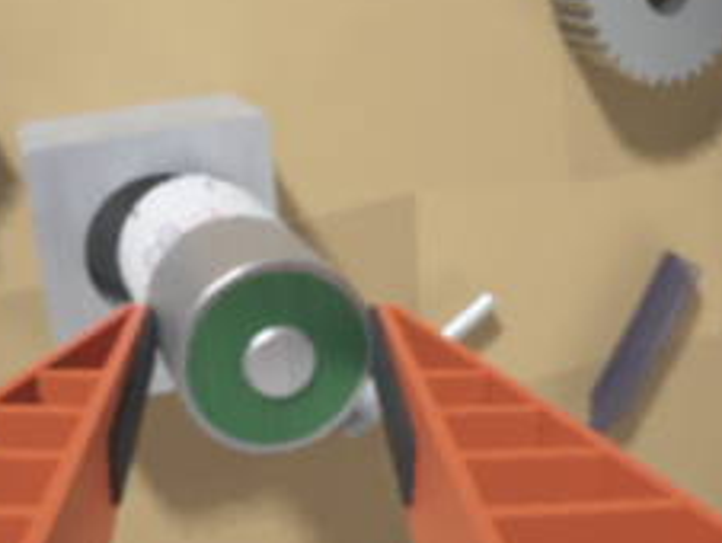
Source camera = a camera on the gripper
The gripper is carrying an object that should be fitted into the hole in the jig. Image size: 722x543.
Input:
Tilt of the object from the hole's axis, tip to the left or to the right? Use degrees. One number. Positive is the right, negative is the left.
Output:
0
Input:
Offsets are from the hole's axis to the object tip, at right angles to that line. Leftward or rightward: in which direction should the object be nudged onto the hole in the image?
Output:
Leftward
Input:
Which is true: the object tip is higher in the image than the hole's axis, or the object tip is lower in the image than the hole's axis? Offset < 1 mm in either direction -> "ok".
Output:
ok
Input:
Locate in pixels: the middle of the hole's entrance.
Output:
(162, 249)
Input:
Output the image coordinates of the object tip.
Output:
(196, 250)
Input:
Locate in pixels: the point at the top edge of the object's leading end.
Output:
(195, 174)
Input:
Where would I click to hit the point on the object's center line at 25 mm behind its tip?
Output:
(231, 297)
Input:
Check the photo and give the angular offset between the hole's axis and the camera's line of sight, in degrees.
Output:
18°
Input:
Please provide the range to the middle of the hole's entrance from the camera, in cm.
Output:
18.1 cm
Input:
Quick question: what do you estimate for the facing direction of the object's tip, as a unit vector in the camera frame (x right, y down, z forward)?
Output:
[-0.26, -0.26, 0.93]
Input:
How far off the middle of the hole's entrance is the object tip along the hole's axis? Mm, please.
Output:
3.7 mm
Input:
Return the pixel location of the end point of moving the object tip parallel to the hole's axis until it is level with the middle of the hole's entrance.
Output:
(192, 244)
